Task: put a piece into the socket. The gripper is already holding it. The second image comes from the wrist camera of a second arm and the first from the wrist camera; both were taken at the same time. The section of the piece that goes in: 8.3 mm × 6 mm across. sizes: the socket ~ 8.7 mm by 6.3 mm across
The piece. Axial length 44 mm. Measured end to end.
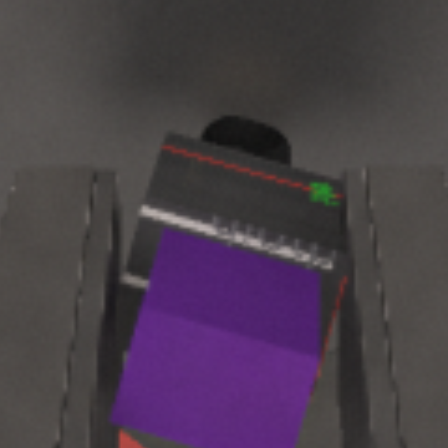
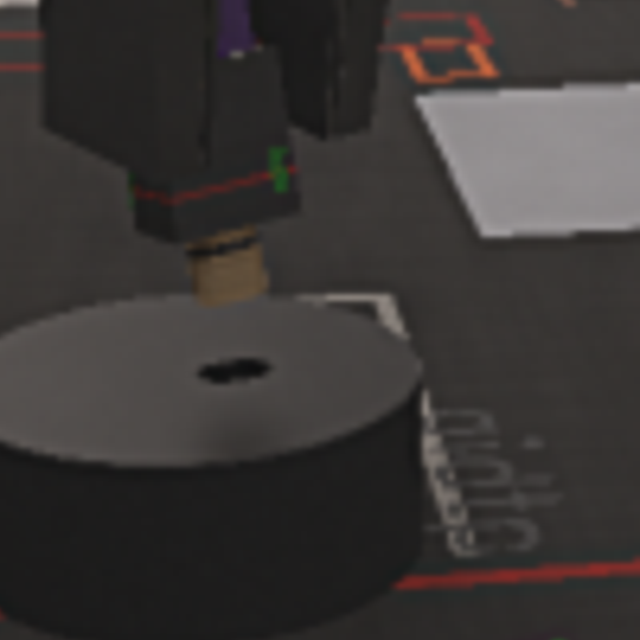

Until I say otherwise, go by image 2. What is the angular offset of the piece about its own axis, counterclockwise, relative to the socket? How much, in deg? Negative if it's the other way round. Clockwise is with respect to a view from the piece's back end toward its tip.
+4
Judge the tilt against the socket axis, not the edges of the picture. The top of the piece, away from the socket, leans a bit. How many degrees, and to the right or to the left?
7° to the left
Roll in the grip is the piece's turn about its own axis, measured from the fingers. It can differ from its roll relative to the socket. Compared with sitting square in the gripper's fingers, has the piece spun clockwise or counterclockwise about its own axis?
Clockwise
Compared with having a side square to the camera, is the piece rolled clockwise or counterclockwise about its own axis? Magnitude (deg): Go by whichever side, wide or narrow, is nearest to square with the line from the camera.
Unclear from this view: somewhere between 3° clockwise and 37° counterclockwise. A closer look or another angle would help.
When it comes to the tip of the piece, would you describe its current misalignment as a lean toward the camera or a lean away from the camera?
Toward
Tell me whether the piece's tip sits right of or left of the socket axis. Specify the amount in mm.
0.0 mm
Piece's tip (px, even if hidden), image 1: (243, 193)
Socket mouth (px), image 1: (244, 152)
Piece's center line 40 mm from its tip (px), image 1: (217, 367)
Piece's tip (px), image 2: (231, 296)
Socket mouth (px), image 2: (234, 370)
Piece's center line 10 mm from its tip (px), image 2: (216, 209)
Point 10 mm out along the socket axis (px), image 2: (230, 286)
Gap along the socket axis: 8.8 mm
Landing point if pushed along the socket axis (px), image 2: (234, 370)
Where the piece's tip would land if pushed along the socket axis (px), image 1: (244, 152)
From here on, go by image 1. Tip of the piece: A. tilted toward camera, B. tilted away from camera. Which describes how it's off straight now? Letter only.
B
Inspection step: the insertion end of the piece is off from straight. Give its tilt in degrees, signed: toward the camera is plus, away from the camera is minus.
-8°
